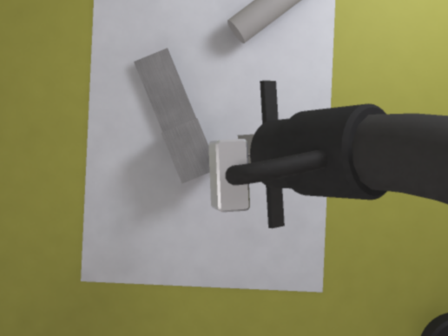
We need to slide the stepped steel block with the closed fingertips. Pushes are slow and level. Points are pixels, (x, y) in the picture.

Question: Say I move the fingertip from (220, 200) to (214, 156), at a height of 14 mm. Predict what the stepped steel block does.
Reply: It slides, and turns counterclockwise by about 10° (seen from above).

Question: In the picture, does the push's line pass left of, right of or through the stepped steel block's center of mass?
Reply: Right of it

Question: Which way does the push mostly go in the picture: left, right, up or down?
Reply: up
